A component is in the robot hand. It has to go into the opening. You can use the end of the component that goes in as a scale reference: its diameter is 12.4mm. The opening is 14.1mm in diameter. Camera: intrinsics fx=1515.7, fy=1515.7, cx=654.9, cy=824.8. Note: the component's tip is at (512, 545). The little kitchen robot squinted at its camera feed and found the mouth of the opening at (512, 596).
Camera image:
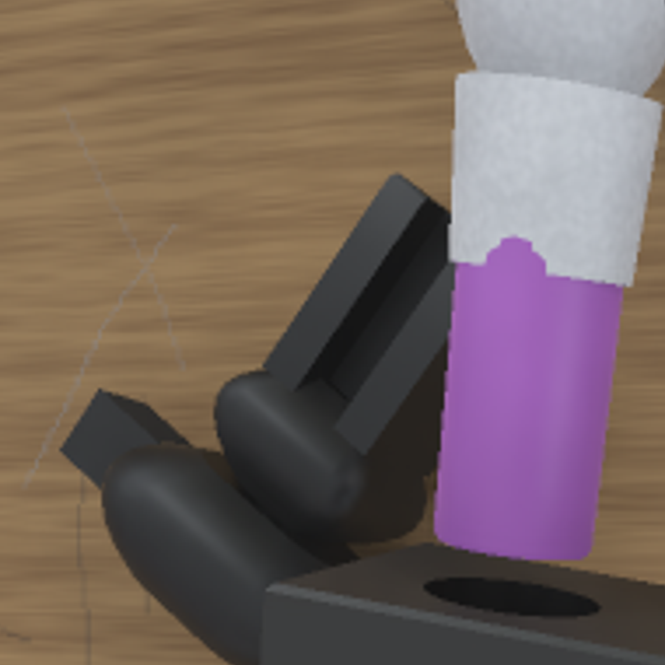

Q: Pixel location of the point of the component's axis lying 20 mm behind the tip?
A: (540, 275)

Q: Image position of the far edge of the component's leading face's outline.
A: (513, 533)

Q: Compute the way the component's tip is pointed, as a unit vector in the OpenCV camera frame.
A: [-0.13, 0.94, 0.32]

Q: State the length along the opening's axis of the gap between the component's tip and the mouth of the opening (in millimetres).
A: 4.1

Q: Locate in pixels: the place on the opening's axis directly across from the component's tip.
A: (518, 545)

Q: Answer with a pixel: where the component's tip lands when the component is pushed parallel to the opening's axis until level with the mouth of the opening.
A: (507, 596)
